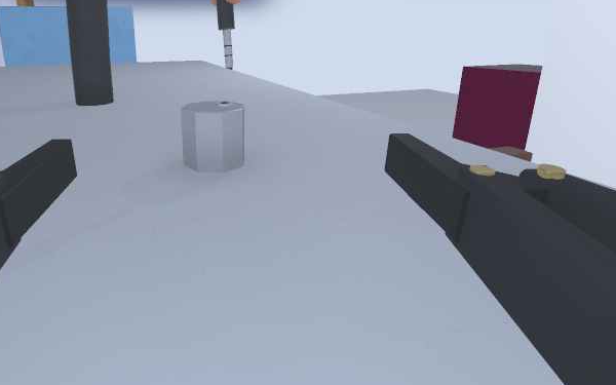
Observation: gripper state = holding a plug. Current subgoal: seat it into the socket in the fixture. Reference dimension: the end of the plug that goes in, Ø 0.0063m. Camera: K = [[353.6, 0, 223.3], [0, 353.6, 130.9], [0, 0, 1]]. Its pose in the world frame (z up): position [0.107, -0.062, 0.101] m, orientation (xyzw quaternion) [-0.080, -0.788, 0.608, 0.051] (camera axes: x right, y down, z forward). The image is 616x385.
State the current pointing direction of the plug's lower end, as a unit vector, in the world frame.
[-0.04, 0.11, -0.99]
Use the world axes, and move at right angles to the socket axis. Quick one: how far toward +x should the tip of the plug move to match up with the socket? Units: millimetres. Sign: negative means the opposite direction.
4.3
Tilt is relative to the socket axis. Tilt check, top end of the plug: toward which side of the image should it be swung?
Right
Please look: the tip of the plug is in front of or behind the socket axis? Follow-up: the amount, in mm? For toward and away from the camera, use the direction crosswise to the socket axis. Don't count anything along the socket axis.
Hard to tell from this view: probably between 5.0 mm in front and 15.0 mm behind. A closer look or another angle would help.
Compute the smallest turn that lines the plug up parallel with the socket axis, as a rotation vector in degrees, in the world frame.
[-6, -2, 0]
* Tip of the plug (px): (229, 67)
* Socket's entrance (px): (224, 102)
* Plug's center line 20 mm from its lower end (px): (227, 42)
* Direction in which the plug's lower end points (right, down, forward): [0.08, 0.98, 0.16]
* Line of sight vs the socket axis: 80°
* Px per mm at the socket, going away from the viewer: 0.2
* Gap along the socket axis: 28.2 mm
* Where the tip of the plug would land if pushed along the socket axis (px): (229, 102)
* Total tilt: 7°
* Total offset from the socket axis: 4.3 mm
